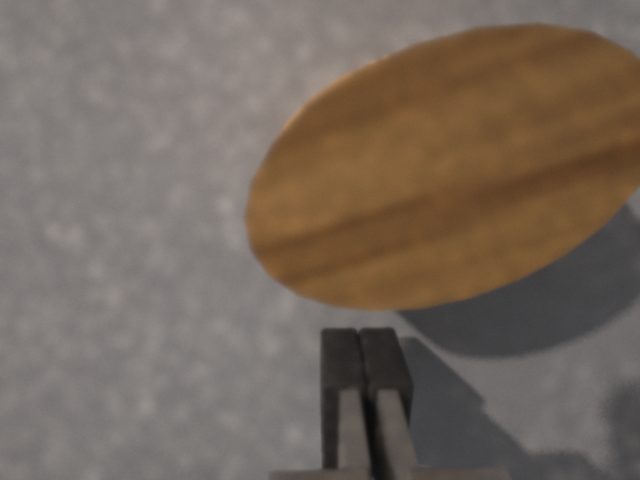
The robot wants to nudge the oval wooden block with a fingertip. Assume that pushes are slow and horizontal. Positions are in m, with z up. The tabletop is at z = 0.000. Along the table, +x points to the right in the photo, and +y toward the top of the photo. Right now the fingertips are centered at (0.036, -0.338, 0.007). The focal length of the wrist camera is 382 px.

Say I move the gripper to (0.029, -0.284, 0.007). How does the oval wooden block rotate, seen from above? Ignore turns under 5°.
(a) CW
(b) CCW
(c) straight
a

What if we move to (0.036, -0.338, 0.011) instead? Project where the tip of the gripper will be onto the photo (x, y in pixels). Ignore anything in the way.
(357, 383)

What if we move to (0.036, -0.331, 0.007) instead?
(357, 346)
